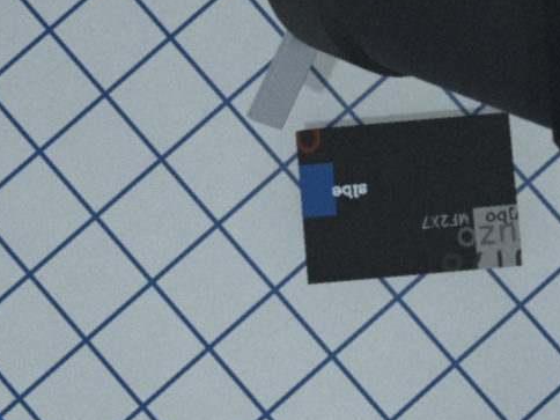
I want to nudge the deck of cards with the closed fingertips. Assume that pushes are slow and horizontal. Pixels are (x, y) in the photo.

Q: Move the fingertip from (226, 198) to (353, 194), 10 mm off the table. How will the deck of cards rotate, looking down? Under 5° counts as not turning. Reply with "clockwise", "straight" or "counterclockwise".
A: straight
